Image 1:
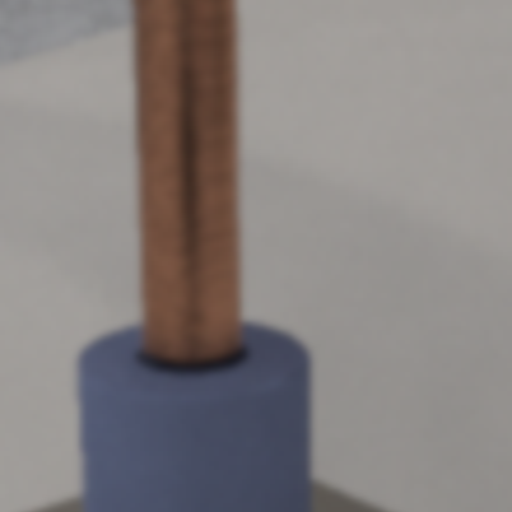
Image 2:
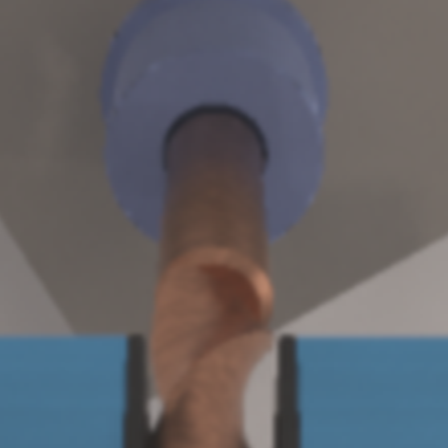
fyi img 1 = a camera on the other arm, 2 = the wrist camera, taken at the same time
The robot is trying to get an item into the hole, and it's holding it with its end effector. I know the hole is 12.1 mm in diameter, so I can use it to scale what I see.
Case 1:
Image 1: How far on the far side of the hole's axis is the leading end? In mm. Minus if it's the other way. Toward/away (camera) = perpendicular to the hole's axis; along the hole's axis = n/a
0.0
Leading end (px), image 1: (192, 352)
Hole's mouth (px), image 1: (192, 354)
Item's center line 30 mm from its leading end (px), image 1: (186, 73)
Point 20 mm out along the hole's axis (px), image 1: (187, 172)
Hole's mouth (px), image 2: (214, 154)
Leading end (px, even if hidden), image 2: (214, 155)
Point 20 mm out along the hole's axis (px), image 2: (214, 216)
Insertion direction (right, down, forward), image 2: [0.00, -0.18, 0.98]
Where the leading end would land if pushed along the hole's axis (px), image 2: (214, 155)
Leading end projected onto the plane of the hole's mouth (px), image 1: (192, 354)
